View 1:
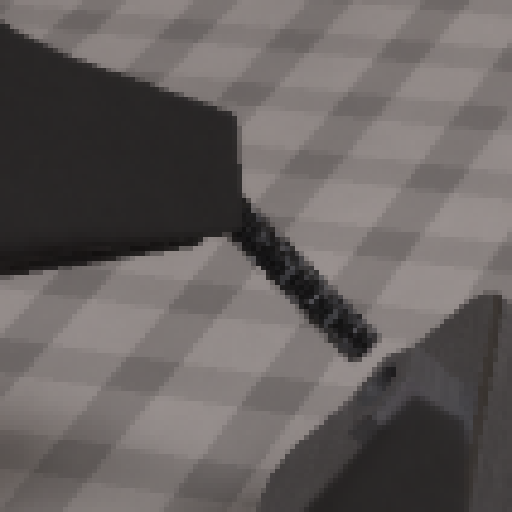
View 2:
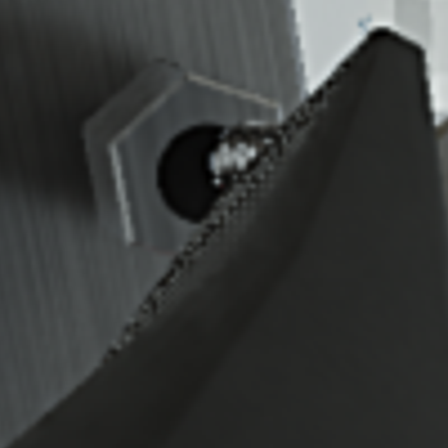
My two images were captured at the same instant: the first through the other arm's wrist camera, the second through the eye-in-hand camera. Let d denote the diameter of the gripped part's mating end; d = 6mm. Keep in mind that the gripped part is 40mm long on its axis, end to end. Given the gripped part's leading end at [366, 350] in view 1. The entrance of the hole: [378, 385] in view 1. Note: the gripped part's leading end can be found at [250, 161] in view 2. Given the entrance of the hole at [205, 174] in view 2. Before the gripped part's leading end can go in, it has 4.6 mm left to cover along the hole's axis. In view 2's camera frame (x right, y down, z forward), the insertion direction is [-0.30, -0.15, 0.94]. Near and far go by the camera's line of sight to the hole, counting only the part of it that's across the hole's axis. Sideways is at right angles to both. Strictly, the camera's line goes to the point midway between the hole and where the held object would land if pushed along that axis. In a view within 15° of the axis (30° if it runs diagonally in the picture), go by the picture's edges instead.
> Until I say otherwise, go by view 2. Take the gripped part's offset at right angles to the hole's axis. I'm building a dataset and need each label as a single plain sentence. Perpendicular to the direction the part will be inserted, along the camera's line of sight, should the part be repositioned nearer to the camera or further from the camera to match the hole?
It should be repositioned nearer to the camera.
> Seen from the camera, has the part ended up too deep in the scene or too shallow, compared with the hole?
Too deep
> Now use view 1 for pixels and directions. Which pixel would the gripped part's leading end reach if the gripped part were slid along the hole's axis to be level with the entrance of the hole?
[390, 371]
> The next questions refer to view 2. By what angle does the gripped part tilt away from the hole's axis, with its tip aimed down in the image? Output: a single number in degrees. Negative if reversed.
6.0
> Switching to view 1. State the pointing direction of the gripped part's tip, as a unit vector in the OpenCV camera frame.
[0.67, 0.66, 0.34]
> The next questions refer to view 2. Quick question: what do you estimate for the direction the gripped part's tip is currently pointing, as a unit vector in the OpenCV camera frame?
[-0.32, -0.04, 0.95]
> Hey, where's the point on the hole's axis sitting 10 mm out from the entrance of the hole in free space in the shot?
[246, 198]
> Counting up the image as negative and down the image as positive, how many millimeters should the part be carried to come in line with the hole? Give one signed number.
+2.4 mm
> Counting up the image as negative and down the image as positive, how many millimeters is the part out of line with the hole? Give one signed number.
-2.4 mm
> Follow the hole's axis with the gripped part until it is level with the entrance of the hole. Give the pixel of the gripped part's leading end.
[232, 151]
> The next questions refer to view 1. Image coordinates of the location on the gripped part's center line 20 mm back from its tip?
[261, 242]
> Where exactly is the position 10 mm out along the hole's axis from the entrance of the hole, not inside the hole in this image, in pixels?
[323, 338]
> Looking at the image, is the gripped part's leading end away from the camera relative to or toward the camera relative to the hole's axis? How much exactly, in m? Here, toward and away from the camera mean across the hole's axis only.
toward, 0.0001 m
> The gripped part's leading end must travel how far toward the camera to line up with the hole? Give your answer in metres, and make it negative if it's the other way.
-0.0001
